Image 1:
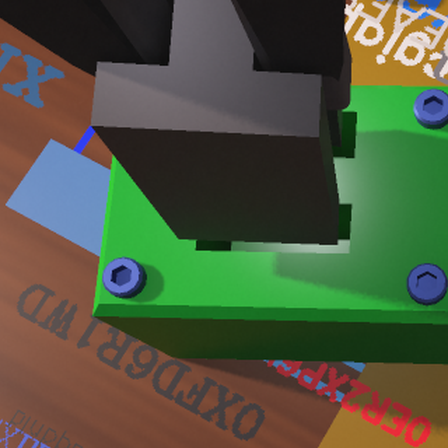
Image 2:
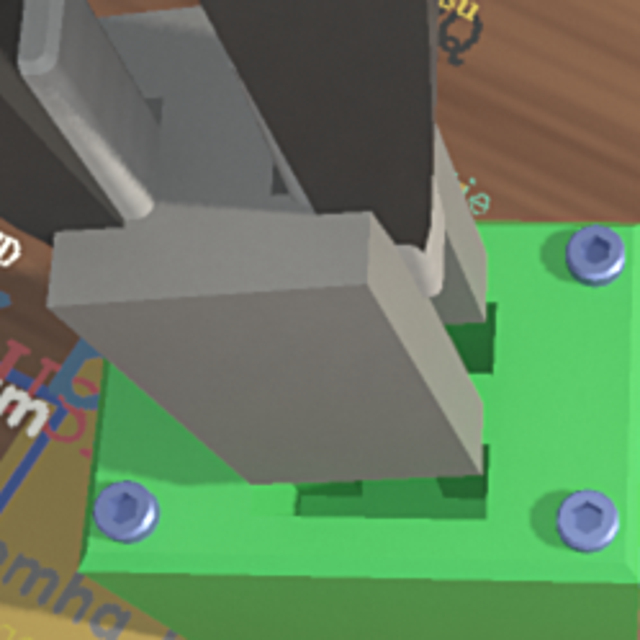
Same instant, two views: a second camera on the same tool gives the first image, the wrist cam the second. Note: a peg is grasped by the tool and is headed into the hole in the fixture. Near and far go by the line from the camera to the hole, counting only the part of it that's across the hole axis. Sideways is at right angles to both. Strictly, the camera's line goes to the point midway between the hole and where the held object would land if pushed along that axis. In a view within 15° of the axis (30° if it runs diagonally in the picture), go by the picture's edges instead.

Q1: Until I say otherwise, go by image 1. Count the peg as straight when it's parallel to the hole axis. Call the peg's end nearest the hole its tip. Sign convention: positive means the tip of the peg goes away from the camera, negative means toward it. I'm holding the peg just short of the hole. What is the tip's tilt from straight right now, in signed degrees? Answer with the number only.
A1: 3.7
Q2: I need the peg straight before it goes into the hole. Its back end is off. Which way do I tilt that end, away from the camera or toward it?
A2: Away from the camera.
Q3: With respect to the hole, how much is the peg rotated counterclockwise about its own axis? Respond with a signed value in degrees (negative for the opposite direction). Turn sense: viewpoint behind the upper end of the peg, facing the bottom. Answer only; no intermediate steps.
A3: 1.3
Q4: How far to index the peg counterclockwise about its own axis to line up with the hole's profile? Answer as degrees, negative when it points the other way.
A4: -1.3
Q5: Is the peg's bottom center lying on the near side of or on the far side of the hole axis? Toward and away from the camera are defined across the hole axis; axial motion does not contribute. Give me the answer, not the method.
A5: Near side
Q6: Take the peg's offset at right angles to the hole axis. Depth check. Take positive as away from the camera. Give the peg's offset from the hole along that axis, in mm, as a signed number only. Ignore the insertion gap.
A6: -0.6
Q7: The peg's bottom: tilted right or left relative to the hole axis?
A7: Left
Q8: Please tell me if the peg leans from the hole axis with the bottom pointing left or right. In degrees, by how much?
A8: Left, 5.3 deg
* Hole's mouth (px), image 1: x=277, y=179
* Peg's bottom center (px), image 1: x=263, y=169
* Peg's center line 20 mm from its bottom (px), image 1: x=236, y=95
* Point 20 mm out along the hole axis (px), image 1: x=238, y=111
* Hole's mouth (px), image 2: x=375, y=406
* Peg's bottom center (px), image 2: x=370, y=369
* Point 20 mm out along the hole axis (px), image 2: x=324, y=301
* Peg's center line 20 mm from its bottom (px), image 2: x=287, y=248
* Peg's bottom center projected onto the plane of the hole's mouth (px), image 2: x=382, y=396
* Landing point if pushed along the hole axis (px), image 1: x=273, y=186
